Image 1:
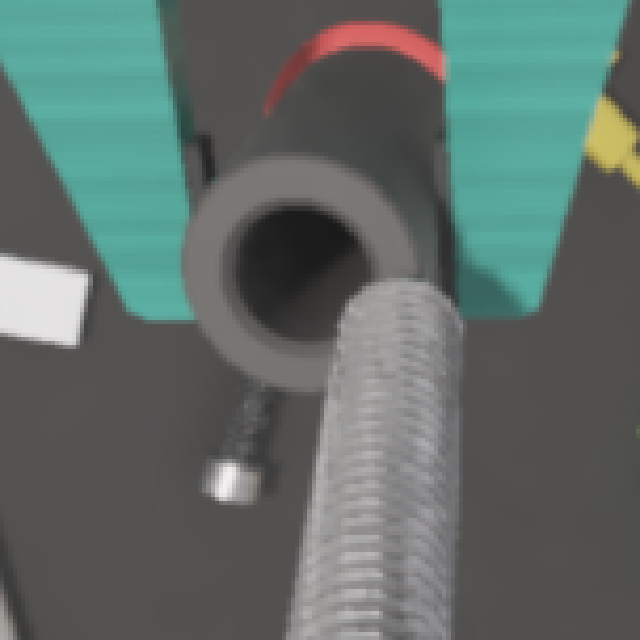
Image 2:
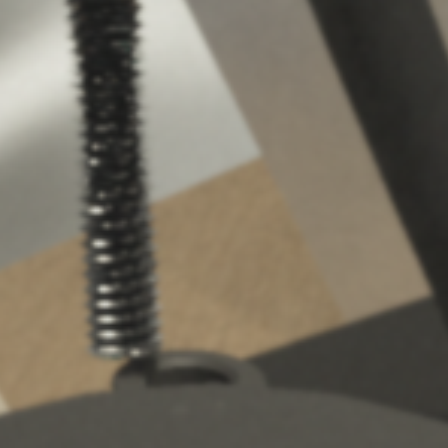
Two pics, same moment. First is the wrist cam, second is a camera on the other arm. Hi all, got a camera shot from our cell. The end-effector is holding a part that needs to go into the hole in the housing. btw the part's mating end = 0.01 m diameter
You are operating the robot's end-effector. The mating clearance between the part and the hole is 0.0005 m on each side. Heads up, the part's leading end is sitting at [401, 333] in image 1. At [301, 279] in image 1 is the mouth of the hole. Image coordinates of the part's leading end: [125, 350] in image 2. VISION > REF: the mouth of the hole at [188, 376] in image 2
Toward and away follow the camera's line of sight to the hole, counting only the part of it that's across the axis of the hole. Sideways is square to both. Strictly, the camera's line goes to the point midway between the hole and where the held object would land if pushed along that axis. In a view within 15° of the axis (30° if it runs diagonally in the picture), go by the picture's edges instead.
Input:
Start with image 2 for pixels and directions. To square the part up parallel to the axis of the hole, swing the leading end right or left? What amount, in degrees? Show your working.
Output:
Leading end at [125, 350]
30 mm back along its center line: [110, 111]
If it were straight, that would be at [123, 113]
The difference has a component of 14.4 px left
At about 8.36 px/mm, that's 14.4 / 8.36 = 1.7 mm
Its rear end leans asin(1.7 / 30) = 3° that way, so its leading end points right
=> Left, 3°

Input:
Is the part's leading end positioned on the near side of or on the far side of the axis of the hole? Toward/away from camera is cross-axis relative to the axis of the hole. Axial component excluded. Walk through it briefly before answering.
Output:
Image 2: leading end at [125, 350], hole at [188, 376]
Image 1: leading end at [401, 333], hole at [301, 279]
Let g be the gap along the axis, d the offset away from image 2's camera, and s the offset to the right in image 2
s ≈ -7.9 mm
In image 2 it looks 3.1 mm out along the axis: 0.92 g + 0.39 d + 0.01 s = 3.1
In image 1 it looks -0.4 mm out along the axis: 0.36 g + 0.78 d + 0.51 s = -0.4
Solving: g = 1.8 mm, d = 3.8 mm
=> Far side

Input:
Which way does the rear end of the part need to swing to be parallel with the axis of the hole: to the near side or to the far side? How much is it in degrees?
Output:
Near side, 8°
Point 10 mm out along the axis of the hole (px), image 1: [277, 323]
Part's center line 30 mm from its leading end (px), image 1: [378, 556]
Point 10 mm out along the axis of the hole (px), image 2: [189, 300]
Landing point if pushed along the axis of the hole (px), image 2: [125, 364]
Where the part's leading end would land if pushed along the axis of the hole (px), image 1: [404, 324]

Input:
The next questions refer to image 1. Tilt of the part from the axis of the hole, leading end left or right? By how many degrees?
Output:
Left, 7°

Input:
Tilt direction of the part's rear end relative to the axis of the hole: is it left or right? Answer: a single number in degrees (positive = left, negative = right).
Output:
-7
